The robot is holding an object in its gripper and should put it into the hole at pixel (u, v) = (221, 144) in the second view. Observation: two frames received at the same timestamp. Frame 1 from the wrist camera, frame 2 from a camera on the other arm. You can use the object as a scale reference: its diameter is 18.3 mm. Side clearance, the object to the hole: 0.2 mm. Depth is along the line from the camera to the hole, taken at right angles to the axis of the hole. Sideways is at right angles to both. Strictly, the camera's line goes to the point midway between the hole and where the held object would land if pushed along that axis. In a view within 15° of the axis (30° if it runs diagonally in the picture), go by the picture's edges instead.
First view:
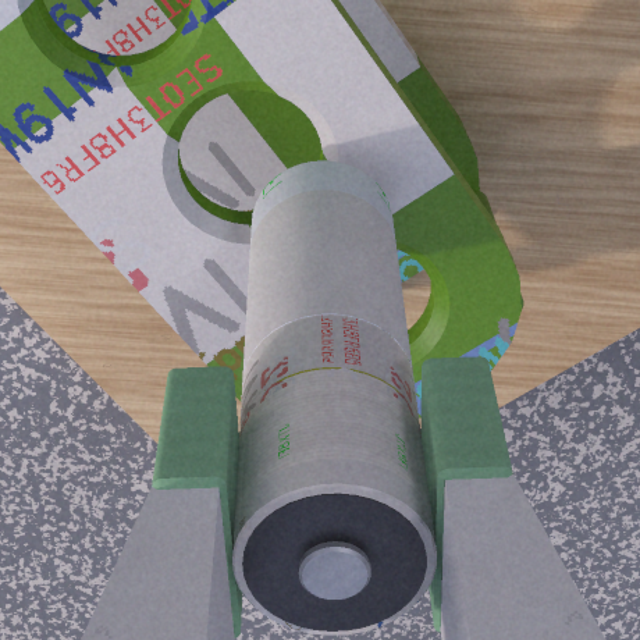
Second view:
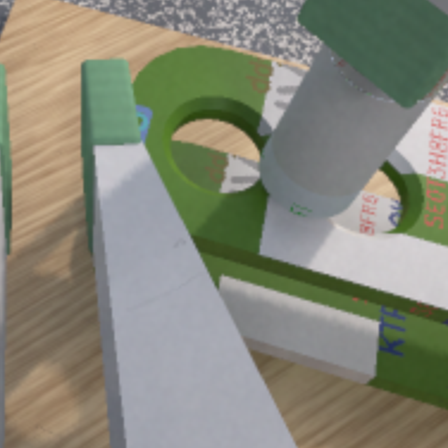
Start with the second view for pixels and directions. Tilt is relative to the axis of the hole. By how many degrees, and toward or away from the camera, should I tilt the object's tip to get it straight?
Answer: 2 degrees, away from the camera.

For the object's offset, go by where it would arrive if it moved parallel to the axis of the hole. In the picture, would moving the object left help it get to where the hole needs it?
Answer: Yes

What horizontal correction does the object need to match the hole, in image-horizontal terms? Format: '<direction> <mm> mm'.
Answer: left 16.4 mm
